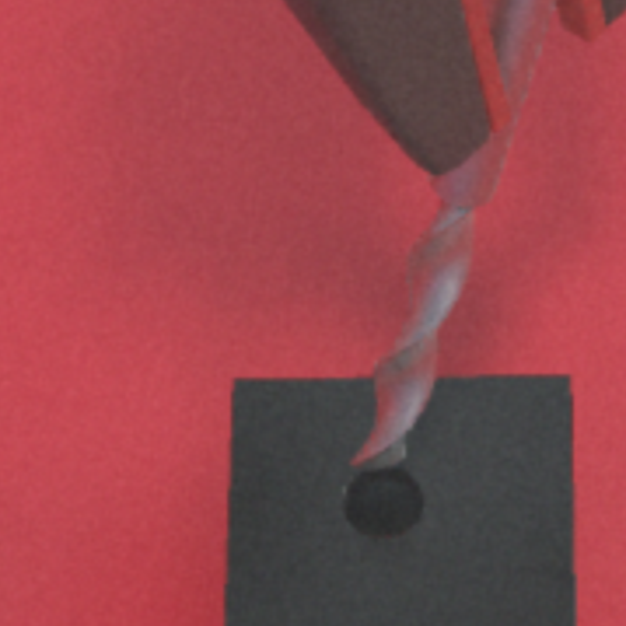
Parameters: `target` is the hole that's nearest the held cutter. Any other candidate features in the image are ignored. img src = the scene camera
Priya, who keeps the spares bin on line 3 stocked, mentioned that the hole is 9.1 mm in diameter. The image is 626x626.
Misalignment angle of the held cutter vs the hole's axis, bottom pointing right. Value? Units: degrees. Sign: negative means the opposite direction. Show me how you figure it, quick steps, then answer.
Bottom at [378, 458]
50 mm back along its center line: [483, 114]
If it were straight, that would be at [351, 209]
The difference has a component of 143.9 px right
At about 10.55 px/mm, that's 143.9 / 10.55 = 13.6 mm
Its upper end leans asin(13.6 / 50) = 16° that way, so its bottom points left
Answer: -16

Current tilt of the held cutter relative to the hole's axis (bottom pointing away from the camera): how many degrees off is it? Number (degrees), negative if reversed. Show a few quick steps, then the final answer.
Bottom at [378, 458]
50 mm back along its center line: [483, 114]
If it were straight, that would be at [351, 209]
The difference has a component of 100.2 px away from the camera
At about 8.93 px/mm, that's 100.2 / 8.93 = 11.2 mm
Its upper end leans asin(11.2 / 50) = 13° that way, so its bottom points towards the camera
Answer: -13

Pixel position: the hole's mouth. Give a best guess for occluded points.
[382, 500]

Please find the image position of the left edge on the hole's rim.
[343, 505]

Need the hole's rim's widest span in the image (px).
80

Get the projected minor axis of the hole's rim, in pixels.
71

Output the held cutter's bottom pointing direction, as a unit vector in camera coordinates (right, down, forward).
[-0.21, 0.60, 0.77]

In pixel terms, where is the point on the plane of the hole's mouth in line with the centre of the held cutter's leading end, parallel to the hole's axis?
[383, 500]
